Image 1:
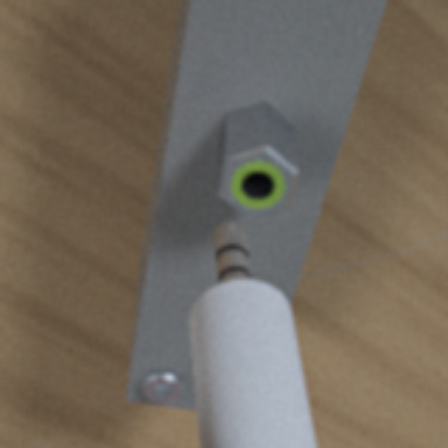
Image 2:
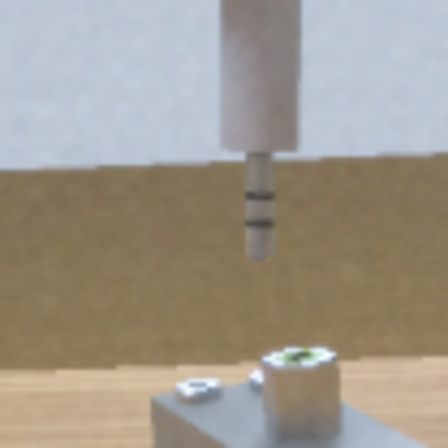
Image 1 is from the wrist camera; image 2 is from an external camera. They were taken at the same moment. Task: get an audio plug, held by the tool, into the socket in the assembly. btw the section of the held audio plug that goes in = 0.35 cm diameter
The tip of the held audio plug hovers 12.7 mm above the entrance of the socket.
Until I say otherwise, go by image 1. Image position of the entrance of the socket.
(257, 185)
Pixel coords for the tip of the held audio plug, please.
(228, 233)
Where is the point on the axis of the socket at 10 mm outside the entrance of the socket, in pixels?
(259, 237)
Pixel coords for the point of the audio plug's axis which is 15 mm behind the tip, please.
(241, 327)
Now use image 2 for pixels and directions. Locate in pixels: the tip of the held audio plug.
(259, 259)
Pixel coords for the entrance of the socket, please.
(299, 356)
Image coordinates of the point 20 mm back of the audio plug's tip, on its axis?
(260, 100)
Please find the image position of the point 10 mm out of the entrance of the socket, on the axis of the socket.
(294, 279)
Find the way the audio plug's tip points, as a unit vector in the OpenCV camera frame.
[-0.02, 0.98, 0.19]
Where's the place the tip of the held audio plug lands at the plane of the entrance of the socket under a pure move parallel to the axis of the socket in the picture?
(266, 358)
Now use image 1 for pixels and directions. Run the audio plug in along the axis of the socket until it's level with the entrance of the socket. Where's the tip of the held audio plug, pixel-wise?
(228, 165)
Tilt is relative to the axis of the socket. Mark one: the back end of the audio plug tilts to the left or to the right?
right
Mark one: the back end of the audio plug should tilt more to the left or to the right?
left
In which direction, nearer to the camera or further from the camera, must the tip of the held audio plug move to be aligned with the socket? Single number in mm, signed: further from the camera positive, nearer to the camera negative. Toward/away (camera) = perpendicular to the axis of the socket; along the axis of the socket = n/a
2.6
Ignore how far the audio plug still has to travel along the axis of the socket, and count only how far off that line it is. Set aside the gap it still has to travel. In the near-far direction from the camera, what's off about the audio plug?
It's too near the camera.
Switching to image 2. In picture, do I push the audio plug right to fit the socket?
Yes
